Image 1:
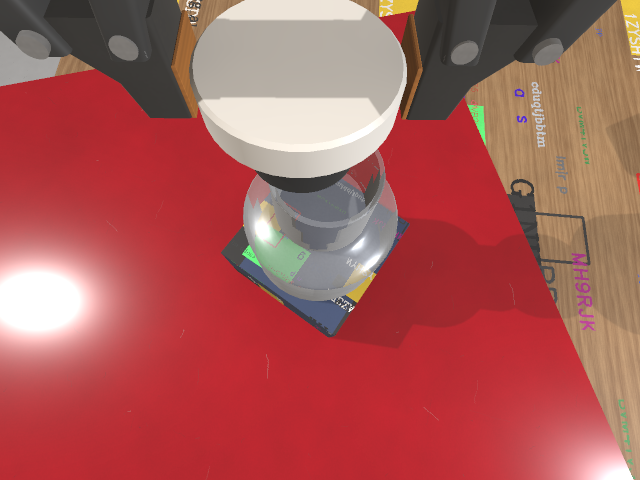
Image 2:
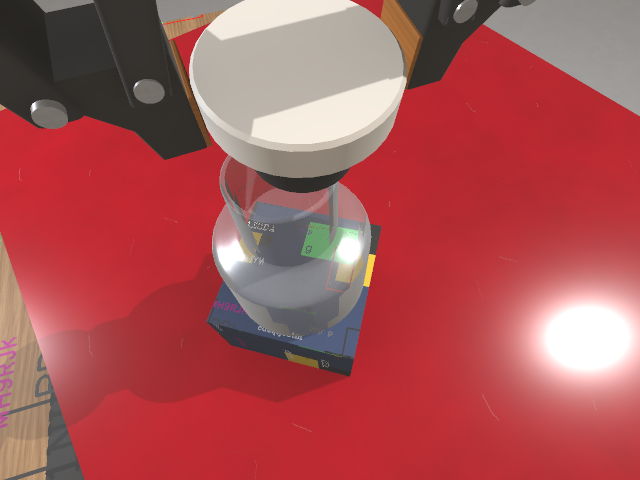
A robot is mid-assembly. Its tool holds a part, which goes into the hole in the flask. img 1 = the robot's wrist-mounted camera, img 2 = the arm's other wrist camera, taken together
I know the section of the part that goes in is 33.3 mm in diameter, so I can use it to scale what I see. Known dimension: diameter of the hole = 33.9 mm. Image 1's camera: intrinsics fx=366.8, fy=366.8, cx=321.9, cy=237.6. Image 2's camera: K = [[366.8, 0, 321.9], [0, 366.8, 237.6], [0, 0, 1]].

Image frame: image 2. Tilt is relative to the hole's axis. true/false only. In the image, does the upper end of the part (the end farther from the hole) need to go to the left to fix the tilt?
true
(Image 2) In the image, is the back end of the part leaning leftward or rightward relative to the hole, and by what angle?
Rightward, 2°
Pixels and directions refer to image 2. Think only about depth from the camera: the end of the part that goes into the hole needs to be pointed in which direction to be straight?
Toward the camera
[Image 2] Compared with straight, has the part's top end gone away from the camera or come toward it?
Toward
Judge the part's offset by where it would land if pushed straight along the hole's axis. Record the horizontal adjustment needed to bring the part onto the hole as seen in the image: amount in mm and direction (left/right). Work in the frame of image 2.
8.1 mm left
